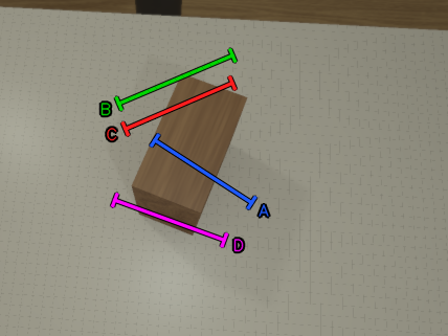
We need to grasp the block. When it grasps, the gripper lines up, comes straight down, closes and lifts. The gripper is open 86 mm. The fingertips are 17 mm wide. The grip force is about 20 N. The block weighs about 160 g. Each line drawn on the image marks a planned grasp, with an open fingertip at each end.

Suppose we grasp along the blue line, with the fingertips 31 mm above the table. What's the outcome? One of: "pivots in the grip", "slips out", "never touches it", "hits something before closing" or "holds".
holds
